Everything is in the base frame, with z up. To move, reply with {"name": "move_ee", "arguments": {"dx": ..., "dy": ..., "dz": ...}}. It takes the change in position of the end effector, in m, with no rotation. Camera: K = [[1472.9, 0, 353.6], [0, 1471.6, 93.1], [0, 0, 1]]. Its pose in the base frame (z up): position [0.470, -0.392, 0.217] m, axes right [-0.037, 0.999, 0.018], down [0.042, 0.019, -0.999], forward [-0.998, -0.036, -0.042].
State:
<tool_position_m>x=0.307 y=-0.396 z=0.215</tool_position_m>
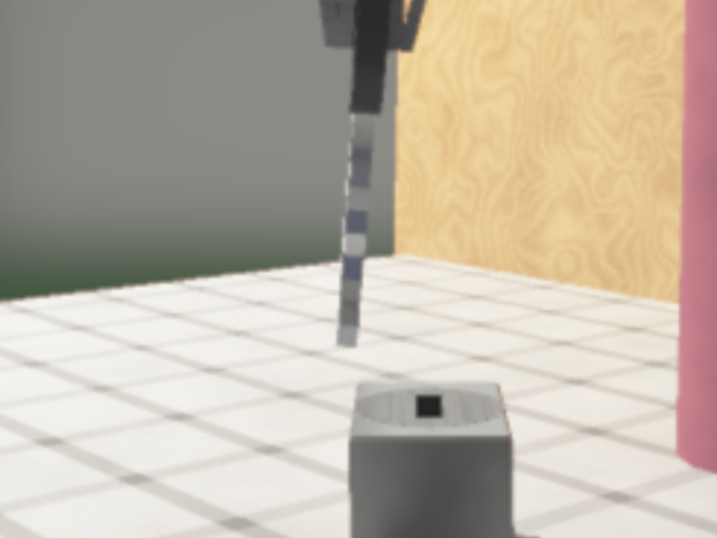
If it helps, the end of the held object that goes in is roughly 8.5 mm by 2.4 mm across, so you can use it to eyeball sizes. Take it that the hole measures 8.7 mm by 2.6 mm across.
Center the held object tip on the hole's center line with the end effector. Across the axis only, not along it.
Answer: {"name": "move_ee", "arguments": {"dx": 0.022, "dy": 0.009, "dz": 0.000}}
